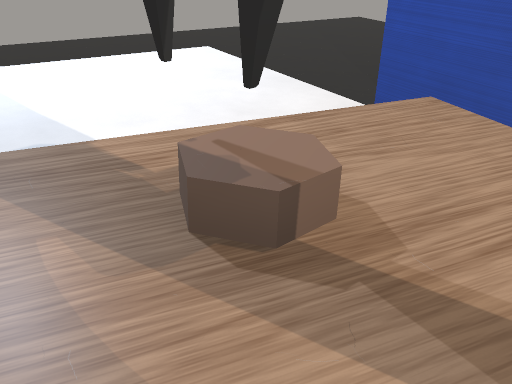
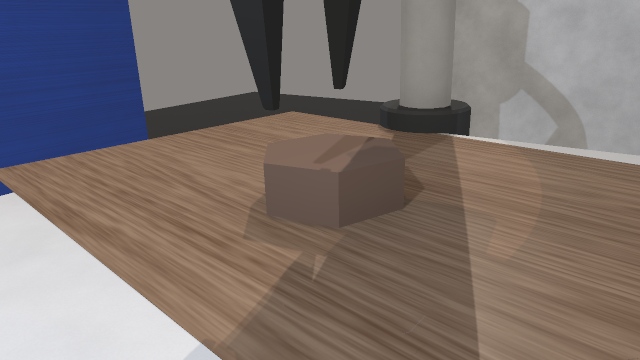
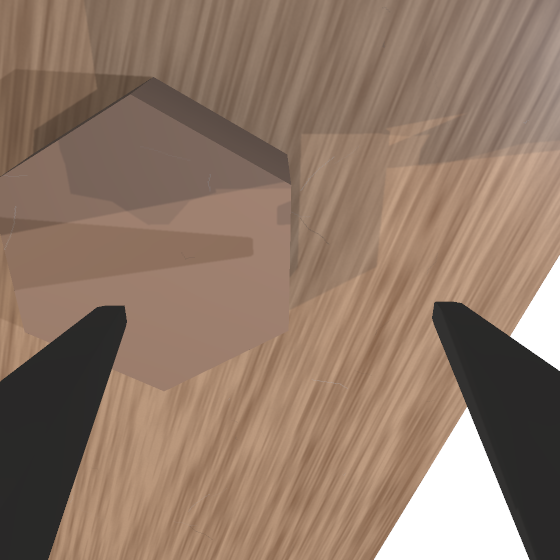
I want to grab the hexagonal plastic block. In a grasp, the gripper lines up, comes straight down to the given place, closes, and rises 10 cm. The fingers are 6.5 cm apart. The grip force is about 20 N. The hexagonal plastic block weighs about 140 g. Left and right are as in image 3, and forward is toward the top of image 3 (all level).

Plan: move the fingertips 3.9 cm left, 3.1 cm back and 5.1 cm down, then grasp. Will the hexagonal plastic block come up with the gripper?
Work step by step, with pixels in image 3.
Open fingertips: [50, 315] and [255, 313]
Their height above the table: 1.4 cm
Way in: a finger hits the hexagonal plastic block at [254, 345].
Answer: No

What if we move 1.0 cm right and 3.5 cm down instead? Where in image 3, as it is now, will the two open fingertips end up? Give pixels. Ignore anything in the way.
[194, 246] and [435, 243]

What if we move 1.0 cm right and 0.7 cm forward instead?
[169, 285] and [483, 282]

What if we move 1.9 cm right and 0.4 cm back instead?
[218, 328] and [519, 325]

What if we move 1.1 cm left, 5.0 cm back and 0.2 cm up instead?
[105, 487] and [365, 483]

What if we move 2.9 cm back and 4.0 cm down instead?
[168, 327] and [385, 324]

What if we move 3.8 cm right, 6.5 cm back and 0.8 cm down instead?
[300, 496] and [530, 492]

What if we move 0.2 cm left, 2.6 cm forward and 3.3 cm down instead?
[135, 148] and [404, 146]
